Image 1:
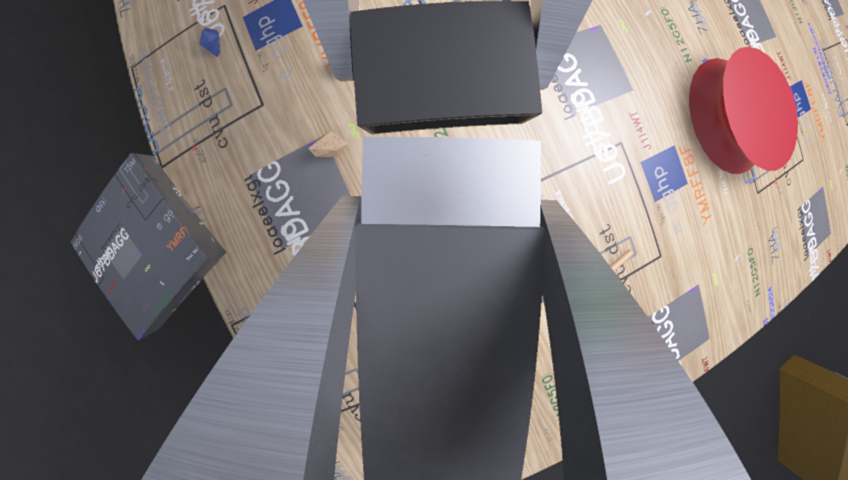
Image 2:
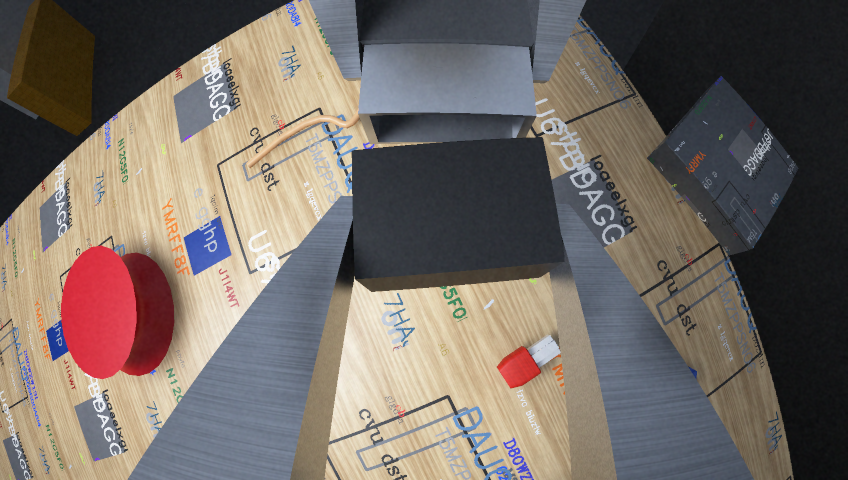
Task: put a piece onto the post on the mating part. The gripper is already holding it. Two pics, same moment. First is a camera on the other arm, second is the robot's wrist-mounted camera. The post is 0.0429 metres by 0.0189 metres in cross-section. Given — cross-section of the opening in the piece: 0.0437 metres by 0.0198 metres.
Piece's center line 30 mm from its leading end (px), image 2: [458, 272]
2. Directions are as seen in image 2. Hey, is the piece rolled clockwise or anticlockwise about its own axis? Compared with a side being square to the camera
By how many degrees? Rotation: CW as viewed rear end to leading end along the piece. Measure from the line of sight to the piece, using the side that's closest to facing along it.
Clockwise, 4 deg
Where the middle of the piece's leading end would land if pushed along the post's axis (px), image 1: [448, 146]
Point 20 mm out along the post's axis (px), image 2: [447, 204]
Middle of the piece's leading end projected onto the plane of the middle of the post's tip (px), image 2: [447, 139]
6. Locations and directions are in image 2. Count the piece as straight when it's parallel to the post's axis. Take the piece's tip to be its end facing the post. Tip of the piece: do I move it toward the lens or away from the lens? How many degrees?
Toward the lens, 5°
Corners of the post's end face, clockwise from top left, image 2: [358, 113], [536, 116], [521, 145], [369, 144]
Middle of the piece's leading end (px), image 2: [447, 161]
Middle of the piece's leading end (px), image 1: [448, 123]
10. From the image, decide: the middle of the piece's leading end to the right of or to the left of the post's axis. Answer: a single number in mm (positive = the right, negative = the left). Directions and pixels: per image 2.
0.1
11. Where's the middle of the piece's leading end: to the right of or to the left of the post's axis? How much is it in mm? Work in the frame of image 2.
Right, 0.1 mm
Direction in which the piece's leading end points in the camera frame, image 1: [0.08, 0.98, 0.17]
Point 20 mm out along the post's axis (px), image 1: [451, 71]
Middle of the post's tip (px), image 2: [446, 129]
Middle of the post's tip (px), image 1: [450, 143]
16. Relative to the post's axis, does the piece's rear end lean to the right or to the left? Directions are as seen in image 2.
Right
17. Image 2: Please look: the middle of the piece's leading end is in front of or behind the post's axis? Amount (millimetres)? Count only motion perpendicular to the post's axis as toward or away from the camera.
Behind, 6.3 mm
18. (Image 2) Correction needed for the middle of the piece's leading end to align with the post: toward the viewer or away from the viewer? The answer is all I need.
Toward
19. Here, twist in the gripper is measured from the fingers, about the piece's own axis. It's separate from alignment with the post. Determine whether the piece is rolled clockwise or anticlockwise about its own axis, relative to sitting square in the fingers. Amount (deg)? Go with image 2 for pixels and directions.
0 deg
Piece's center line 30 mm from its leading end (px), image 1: [439, 23]
